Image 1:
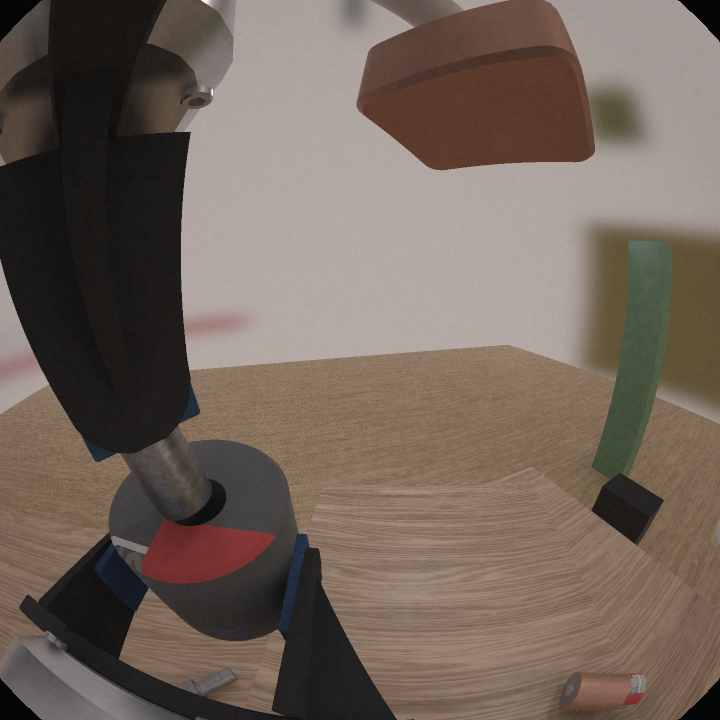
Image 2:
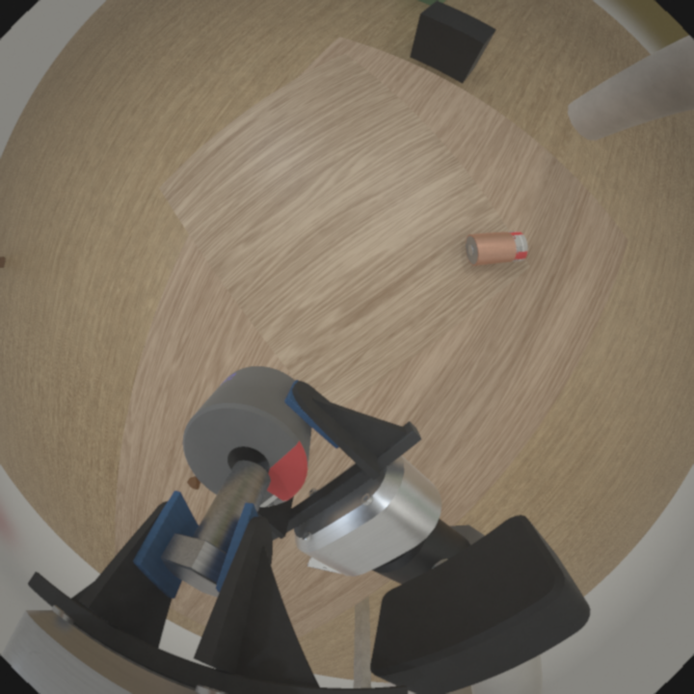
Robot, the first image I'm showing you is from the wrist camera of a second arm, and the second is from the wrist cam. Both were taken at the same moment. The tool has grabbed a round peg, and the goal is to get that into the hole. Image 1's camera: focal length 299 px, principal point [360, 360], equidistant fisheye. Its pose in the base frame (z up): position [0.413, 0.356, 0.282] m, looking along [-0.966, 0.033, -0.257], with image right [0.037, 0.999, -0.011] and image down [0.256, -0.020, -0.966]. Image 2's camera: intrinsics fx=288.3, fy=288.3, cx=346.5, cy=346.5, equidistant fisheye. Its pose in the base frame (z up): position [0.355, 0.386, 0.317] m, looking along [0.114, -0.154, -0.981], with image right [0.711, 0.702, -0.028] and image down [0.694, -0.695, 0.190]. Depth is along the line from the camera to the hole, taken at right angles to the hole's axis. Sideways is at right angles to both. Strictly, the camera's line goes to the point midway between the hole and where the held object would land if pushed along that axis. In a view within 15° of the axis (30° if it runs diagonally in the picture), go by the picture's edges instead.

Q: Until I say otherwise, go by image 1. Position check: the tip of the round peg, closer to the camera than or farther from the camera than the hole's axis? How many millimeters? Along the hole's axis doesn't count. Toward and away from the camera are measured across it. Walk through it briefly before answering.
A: Image 1: tip at [187, 501], hole at [194, 500]
Image 2: tip at [252, 473], hole at [248, 464]
Let g be the gap along the axis, d the offset away from image 1's camera, and s the offset to the right in image 1
s ≈ -1.7 mm
In image 1 it looks 0.4 mm out along the axis: 0.74 g + 0.67 d + 0.01 s = 0.4
In image 2 it looks 2.4 mm across the axis (right is positive): -0.92 d - 0.38 s = 2.4
Solving: g = 2.3 mm, d = -1.9 mm
Answer: Closer, 1.9 mm
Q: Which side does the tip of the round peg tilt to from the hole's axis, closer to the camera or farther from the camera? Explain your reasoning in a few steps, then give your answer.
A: If it were straight, the round peg would be seen about 48° from end-on
It's seen about 59° from end-on
Its back end leans 59 - 48 = 11° farther from the camera, so its tip points closer to the camera
Answer: Closer
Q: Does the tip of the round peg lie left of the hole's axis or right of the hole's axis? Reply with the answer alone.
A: Left
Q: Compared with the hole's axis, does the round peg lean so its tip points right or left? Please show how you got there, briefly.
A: Tip at [187, 501]
10 mm back along its center line: [163, 463]
If it were straight, that would be at [170, 464]
The difference has a component of 6.9 px left
At about 4.83 px/mm, that's 6.9 / 4.83 = 1.4 mm
Its back end leans asin(1.4 / 10) = 8° that way, so its tip points right
Answer: Right
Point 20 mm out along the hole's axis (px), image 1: [164, 423]
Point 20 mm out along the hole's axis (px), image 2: [232, 505]
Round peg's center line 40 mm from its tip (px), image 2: [200, 576]
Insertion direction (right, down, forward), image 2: [-0.06, -0.26, 0.96]
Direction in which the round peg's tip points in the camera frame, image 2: [0.13, -0.38, 0.92]
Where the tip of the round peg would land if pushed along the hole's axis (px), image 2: [254, 468]
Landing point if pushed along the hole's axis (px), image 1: [190, 508]
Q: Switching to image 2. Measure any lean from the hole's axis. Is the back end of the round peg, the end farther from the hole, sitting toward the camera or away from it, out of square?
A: Away from it
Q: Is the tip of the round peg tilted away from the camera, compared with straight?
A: No
